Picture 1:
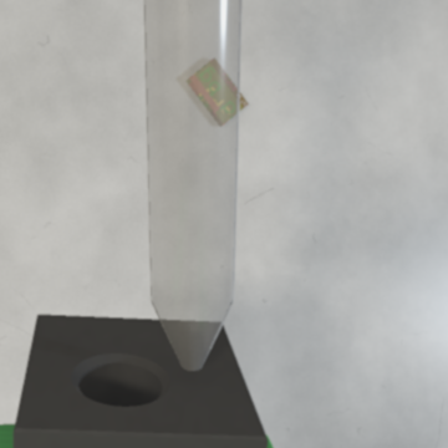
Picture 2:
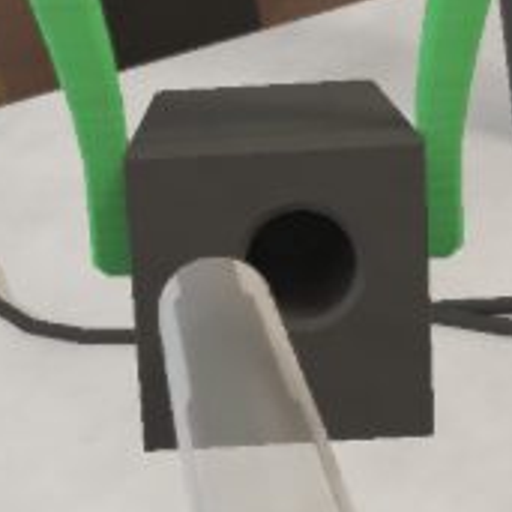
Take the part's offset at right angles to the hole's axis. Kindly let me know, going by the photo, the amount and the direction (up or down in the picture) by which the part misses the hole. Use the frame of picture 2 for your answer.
Down, 1.4 mm
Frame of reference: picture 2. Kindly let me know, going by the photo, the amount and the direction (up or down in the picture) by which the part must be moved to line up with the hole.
Up, 1.4 mm
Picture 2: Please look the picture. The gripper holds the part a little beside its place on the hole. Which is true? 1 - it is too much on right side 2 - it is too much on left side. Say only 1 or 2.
2
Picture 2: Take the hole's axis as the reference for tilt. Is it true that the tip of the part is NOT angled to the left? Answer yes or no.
no
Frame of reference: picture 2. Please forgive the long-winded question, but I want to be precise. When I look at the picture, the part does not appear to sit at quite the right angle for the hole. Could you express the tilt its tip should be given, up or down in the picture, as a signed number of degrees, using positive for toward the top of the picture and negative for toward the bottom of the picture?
-4.4°
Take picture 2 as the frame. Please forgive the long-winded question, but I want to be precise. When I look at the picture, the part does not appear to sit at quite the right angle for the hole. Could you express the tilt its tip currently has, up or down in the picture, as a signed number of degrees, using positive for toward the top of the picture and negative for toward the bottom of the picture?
+4.4°
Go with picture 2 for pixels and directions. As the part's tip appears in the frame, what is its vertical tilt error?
Tip tilted up
